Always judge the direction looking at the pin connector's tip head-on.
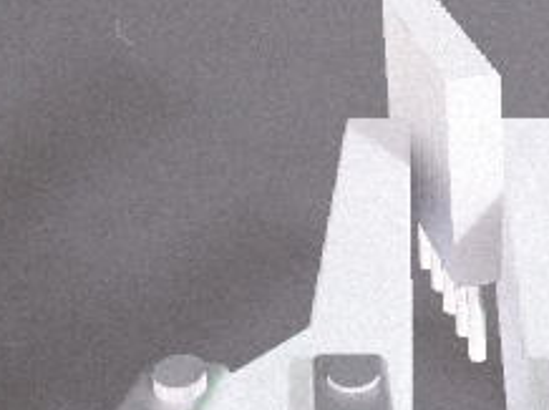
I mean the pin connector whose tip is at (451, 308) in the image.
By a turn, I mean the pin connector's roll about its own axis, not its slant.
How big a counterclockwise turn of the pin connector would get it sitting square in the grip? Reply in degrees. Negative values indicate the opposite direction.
16
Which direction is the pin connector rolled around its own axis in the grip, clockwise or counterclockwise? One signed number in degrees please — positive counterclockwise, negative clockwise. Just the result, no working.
-16
